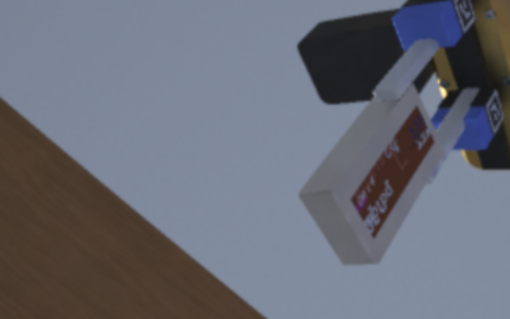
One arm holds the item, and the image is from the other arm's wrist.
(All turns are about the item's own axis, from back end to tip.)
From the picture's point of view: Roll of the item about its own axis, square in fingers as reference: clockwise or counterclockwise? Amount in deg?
Counterclockwise, 6°

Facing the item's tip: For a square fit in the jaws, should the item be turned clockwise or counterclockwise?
Clockwise

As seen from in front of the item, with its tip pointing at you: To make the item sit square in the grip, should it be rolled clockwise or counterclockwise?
Clockwise

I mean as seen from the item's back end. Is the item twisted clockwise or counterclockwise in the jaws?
Clockwise
